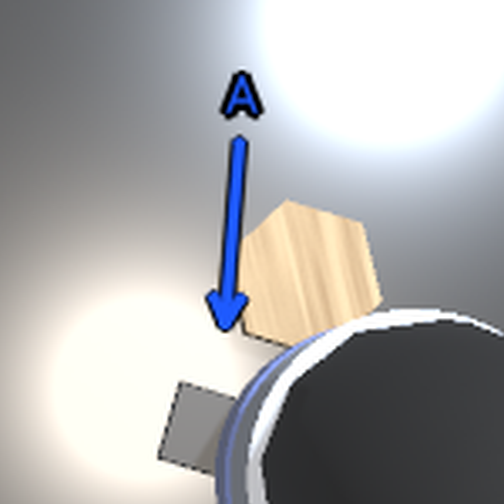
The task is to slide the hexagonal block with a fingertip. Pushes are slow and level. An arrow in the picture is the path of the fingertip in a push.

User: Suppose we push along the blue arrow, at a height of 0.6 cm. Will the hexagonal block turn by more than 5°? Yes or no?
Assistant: Yes
